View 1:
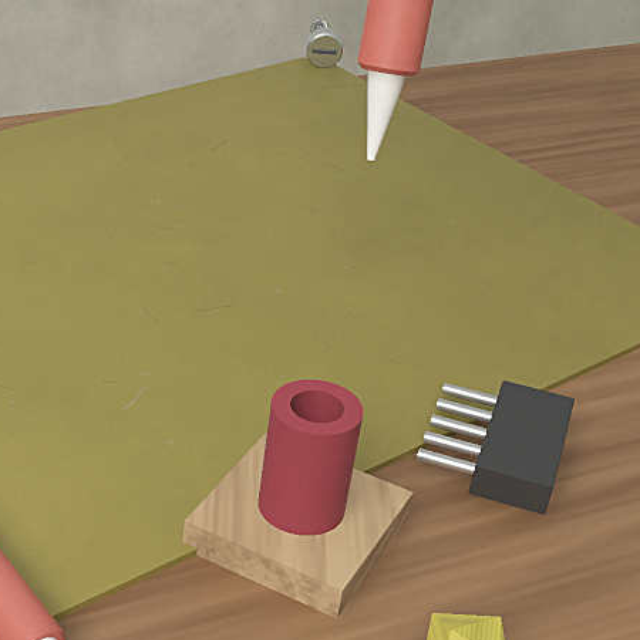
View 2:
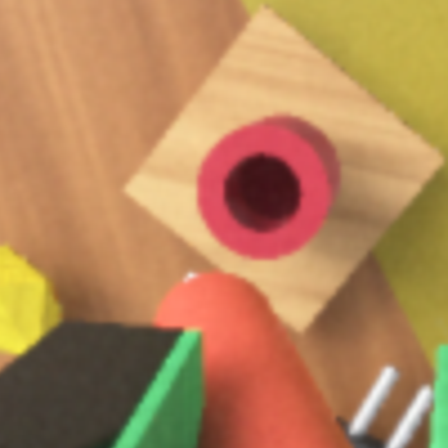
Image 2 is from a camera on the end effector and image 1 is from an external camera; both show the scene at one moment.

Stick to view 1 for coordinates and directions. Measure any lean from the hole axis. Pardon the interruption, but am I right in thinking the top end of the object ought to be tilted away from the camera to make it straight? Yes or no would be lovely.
No

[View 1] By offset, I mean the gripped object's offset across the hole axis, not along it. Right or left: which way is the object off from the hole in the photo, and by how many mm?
Right, 2.8 mm
